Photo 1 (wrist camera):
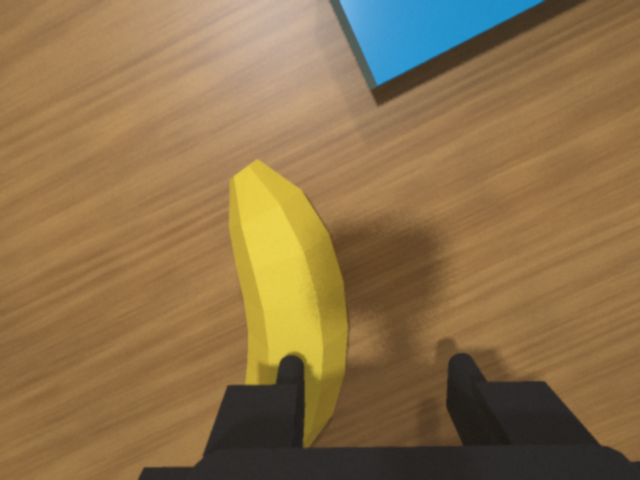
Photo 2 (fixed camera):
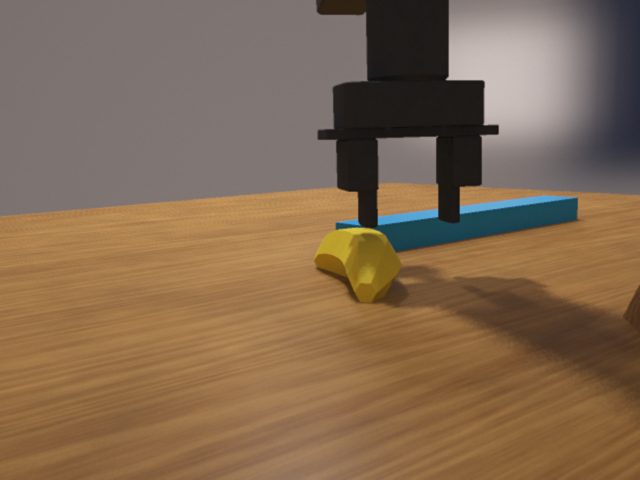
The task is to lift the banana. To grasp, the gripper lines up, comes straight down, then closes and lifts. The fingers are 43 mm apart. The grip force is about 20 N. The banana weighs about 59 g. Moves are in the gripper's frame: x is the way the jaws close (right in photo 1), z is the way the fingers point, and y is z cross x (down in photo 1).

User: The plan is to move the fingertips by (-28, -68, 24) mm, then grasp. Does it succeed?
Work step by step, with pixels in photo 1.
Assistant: Open fingertips: (214, 154) and (348, 152)
Their height above the table: 10 mm
Way in: clear.
The fingers overlap it by 8 mm from their tips.
They meet a corner or a slope.
That's too steep for friction to hold.
Answer: No.

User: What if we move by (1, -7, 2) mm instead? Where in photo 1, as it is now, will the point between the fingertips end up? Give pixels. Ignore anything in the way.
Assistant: (379, 358)

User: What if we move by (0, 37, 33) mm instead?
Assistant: (364, 425)

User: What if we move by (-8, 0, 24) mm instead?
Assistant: (345, 349)

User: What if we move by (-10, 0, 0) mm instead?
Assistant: (341, 384)
